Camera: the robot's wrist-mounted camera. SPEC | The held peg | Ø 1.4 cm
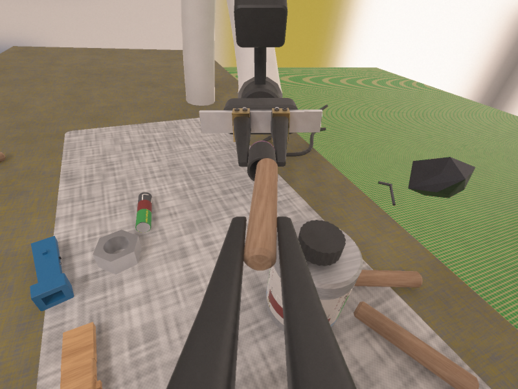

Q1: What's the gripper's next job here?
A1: Swing the held peg's rear end 3.4° to the right and 2.4° nearer to the camera, pivoting on its leading end. Move the held peg 3.7 mm to the left and 6.3 mm further from the camera. Then push it straight in.
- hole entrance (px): (262, 170)
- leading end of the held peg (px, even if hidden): (267, 166)
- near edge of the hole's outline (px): (261, 159)
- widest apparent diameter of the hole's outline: 25 px
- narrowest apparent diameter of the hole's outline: 22 px
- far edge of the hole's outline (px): (262, 181)
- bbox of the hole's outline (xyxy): [249, 159, 274, 181]
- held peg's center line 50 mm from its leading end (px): (263, 213)
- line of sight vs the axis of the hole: 27.7°
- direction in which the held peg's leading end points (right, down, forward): [0.07, -0.58, 0.81]
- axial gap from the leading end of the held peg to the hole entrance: 5.5 mm
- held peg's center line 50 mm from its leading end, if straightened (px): (269, 210)
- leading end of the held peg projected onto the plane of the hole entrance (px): (267, 162)
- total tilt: 4.2°
